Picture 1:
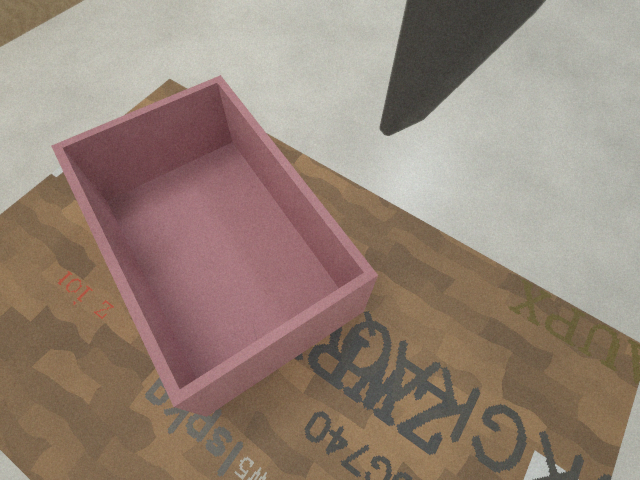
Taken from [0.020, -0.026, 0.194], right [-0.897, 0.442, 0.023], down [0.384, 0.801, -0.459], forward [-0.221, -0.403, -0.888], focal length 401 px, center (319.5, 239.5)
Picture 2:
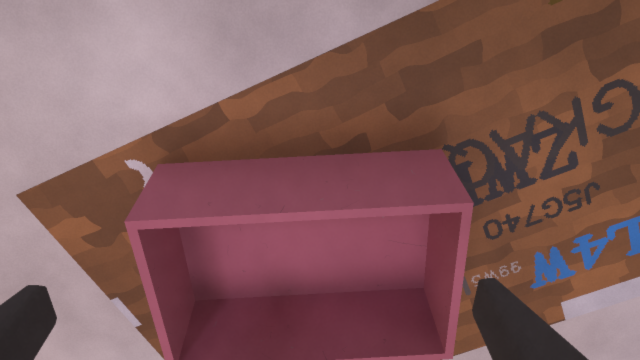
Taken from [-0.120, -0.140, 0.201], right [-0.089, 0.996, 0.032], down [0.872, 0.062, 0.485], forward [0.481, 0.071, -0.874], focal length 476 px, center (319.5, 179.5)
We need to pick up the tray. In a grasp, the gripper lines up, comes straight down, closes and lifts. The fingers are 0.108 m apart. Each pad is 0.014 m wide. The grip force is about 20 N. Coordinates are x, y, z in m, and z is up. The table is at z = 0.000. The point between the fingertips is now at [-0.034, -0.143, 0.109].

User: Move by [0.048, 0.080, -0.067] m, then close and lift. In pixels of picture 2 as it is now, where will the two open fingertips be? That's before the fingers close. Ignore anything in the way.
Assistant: [333, 283] and [576, 279]

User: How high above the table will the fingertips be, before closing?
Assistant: 0.041 m

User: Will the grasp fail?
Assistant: No
